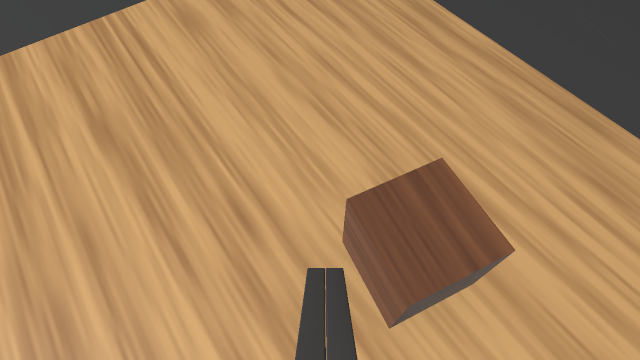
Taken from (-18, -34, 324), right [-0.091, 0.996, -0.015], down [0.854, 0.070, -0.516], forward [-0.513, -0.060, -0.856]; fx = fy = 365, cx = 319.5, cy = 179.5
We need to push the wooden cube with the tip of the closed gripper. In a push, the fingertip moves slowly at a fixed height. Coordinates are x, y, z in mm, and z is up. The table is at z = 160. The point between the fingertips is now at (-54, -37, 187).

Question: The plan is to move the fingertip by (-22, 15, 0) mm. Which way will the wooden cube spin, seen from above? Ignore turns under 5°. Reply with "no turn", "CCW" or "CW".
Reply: CW

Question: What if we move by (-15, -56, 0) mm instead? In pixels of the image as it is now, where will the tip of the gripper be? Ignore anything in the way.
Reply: (189, 236)

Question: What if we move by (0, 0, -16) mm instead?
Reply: (325, 297)

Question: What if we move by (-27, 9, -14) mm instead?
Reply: (350, 235)

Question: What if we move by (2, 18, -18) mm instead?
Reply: (369, 307)
